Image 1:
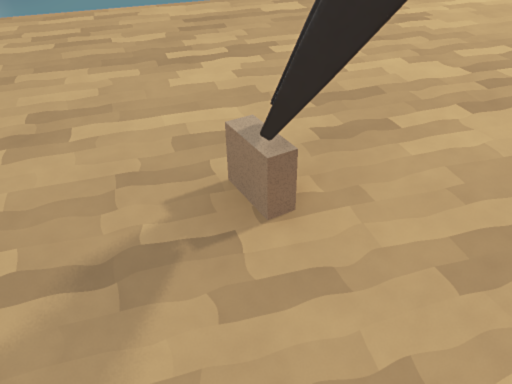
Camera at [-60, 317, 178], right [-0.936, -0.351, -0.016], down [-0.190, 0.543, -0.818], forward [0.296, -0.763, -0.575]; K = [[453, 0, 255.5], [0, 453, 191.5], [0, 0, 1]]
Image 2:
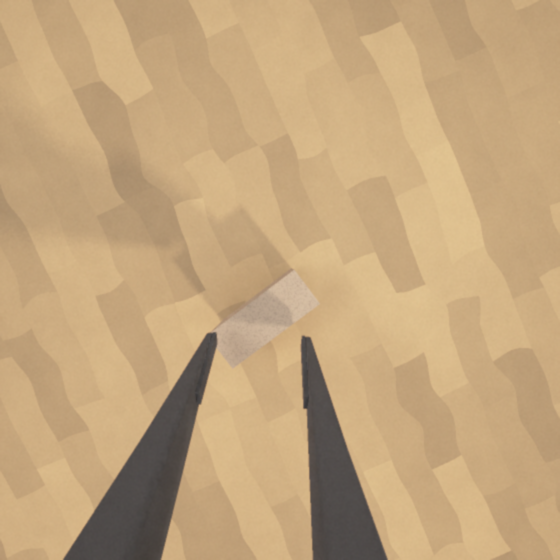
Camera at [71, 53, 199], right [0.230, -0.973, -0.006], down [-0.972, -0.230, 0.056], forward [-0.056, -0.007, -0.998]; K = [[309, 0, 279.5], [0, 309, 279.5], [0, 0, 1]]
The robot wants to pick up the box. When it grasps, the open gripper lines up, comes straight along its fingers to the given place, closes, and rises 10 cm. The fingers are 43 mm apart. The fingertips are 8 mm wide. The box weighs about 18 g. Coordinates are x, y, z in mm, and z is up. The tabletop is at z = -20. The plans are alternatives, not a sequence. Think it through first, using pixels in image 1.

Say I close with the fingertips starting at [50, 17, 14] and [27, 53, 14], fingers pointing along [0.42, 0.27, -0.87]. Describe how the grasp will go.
Open fingertips: [261, 128] and [274, 155]
Their height above the table: 34 mm
Way in: a finger hits the box at [282, 137].
Answer: A finger hits the box on the way in.

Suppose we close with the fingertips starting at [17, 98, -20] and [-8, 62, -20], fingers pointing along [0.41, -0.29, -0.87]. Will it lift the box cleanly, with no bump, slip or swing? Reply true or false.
Open fingertips: [268, 234] and [317, 211]
Their height above the table: 0 mm
Way in: a finger hits the table at [271, 238].
Answer: false

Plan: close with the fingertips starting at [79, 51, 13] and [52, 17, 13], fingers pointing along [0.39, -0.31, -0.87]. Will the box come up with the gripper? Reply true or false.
Open fingertips: [210, 143] and [259, 129]
Their height above the table: 33 mm
Way in: clear.
The fingers overlap it by 22 mm from their tips.
Width at the pads: 23 mm
Once gripped, the pads press on it head-on.
Weight: about 18 g
Center of mass: [259, 165]
The pads can hold that.
Answer: true
